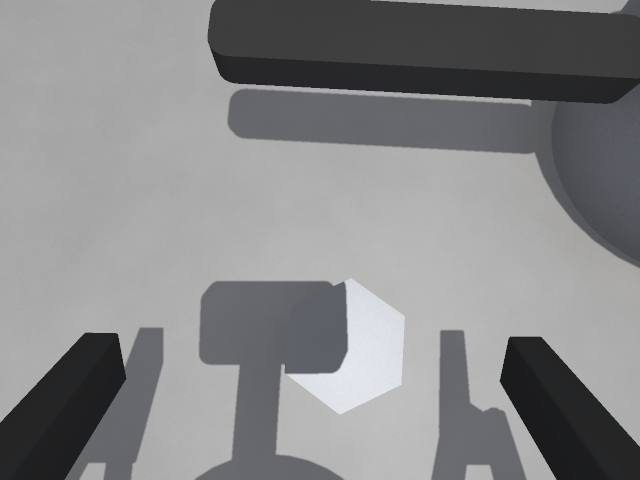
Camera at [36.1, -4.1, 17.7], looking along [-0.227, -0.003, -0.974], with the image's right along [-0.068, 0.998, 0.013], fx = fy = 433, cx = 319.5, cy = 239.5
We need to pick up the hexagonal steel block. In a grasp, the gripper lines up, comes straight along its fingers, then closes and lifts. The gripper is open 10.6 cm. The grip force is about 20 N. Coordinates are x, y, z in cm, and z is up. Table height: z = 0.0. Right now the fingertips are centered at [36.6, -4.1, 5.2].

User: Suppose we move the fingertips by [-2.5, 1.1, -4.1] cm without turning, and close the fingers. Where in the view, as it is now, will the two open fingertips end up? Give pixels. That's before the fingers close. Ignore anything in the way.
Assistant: [208, 287] and [484, 290]

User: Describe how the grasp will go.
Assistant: It's held firmly, and lifts cleanly.
